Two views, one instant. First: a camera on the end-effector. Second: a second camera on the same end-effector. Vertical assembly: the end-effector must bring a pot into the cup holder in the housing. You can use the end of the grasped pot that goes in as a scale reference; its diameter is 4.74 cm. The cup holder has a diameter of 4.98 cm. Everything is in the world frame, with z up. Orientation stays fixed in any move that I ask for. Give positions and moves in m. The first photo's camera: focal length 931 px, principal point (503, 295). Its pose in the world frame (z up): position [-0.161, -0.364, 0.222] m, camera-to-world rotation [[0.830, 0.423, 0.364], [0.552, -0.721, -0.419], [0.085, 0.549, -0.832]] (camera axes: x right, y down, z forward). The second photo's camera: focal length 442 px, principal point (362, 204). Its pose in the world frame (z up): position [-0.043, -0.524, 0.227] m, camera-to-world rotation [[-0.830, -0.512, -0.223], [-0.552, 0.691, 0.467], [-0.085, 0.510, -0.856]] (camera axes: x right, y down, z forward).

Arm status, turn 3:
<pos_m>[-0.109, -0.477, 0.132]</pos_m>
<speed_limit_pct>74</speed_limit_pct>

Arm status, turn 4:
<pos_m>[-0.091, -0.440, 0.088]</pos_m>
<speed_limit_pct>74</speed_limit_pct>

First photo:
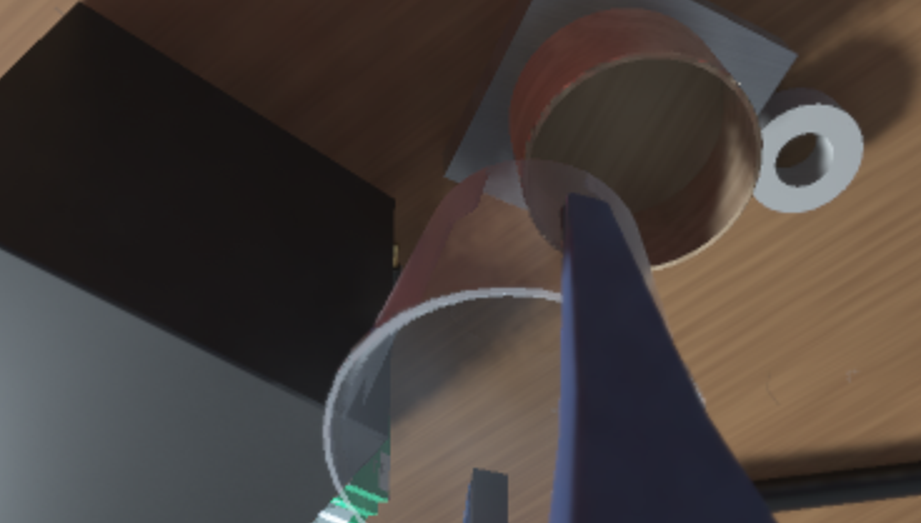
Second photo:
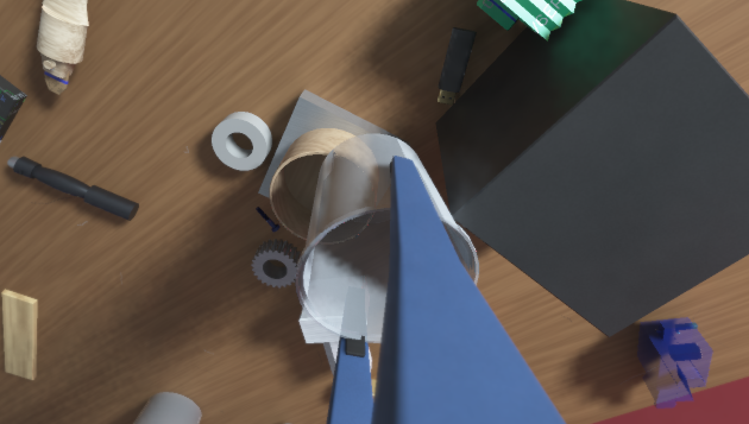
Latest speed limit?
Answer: 74%
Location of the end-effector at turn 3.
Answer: [-0.109, -0.477, 0.132]
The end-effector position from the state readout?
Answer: [-0.091, -0.440, 0.088]
